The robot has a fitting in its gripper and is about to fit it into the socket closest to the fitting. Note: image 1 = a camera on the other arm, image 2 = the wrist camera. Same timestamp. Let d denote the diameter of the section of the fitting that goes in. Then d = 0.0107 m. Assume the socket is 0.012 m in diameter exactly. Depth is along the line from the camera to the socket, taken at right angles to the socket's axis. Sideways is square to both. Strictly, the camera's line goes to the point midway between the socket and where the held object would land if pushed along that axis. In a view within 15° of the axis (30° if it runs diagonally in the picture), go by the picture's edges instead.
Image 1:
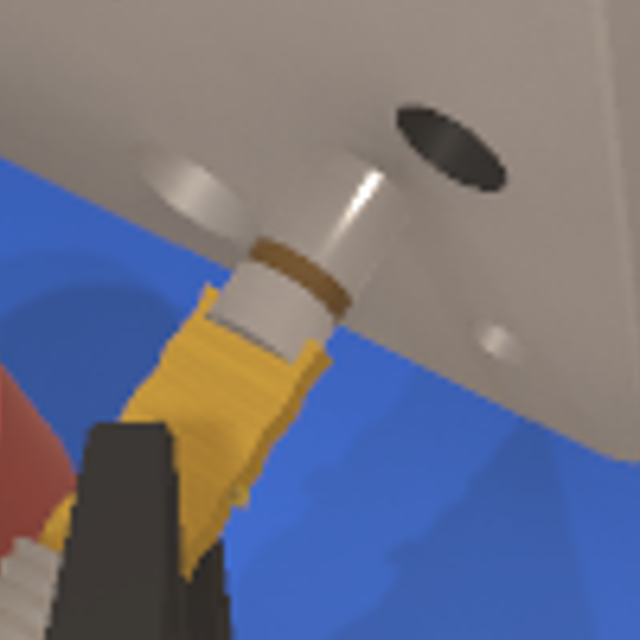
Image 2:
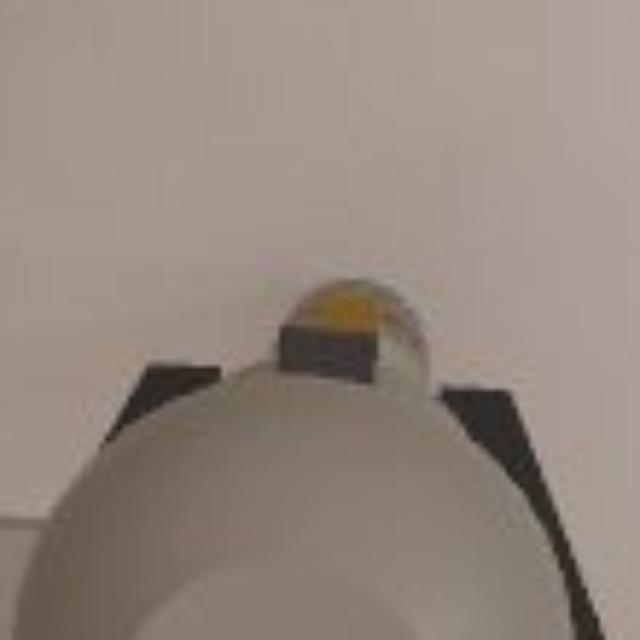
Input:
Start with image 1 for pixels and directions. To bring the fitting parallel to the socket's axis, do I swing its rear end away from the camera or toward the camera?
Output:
toward
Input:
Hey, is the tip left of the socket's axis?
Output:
yes
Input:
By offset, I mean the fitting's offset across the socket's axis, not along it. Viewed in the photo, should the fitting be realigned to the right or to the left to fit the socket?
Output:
Right
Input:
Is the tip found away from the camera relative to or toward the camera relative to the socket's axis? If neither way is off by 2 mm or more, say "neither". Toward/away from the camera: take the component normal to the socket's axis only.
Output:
away
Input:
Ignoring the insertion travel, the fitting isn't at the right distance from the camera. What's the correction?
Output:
Bring it closer to the camera.
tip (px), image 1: (364, 181)
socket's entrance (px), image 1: (451, 149)
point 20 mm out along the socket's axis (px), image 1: (340, 319)
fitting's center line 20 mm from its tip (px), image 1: (254, 347)
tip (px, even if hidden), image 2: (352, 351)
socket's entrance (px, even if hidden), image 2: (454, 474)
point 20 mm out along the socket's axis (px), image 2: (478, 558)
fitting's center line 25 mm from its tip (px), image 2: (337, 425)
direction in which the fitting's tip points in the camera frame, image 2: [0.04, -0.11, 0.99]
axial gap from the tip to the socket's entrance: 3 mm
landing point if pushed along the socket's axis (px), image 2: (351, 343)
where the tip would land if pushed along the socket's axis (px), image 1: (381, 156)
